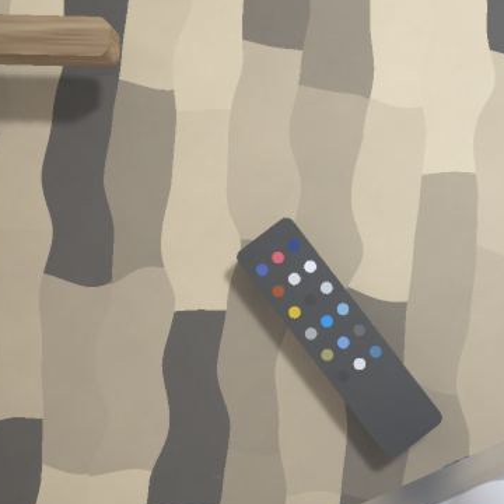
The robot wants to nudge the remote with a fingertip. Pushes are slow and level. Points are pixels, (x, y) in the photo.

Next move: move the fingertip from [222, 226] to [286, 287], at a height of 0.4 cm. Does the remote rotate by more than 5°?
No
